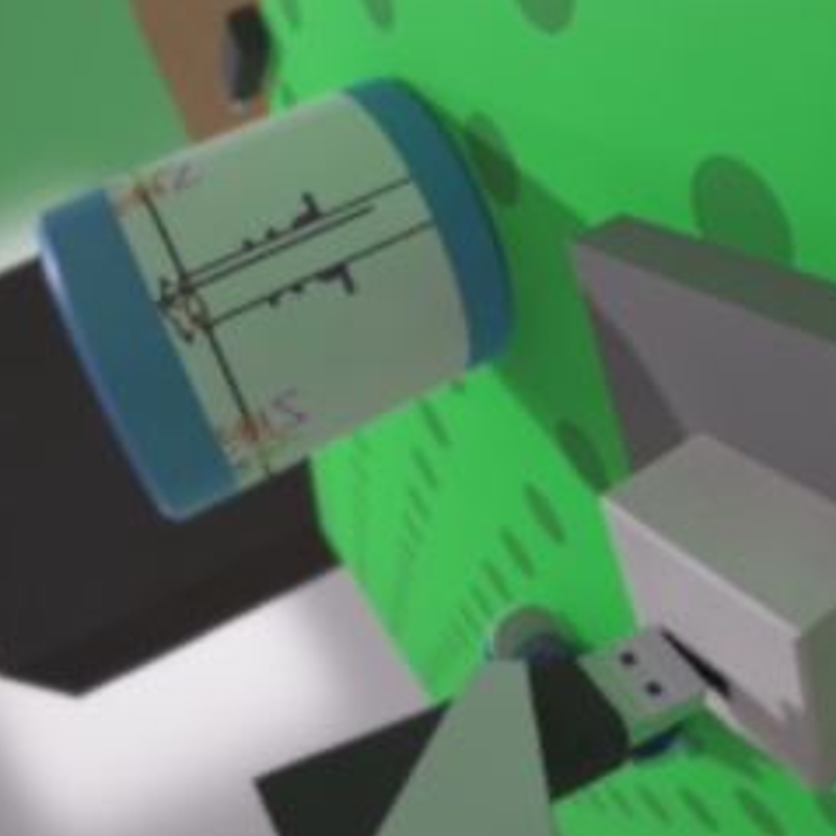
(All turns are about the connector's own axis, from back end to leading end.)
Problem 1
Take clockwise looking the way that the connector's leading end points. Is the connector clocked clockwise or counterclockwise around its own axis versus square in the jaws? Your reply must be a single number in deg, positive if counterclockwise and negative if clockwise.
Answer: -13
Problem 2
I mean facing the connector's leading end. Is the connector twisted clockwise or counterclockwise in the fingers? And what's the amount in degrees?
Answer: counterclockwise, 13°
